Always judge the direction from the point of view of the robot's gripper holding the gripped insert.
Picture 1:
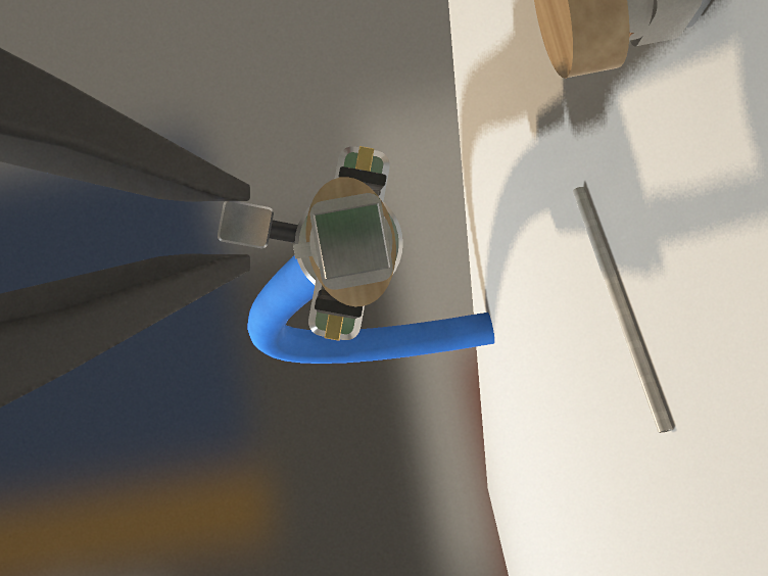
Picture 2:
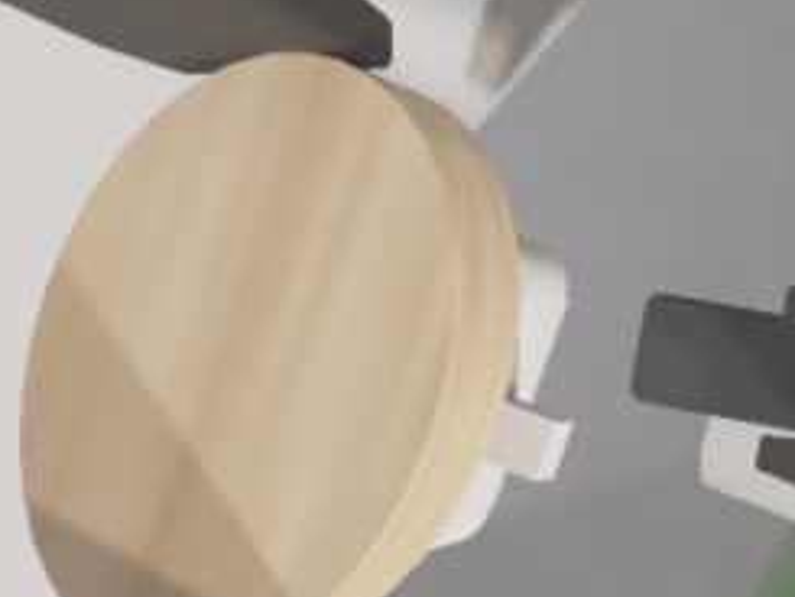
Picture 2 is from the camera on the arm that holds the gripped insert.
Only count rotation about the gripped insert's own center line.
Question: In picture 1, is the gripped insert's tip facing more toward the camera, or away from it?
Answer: Toward
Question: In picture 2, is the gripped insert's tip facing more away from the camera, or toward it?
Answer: Away
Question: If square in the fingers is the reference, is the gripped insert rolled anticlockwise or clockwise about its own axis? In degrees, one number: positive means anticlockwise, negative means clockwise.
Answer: -21
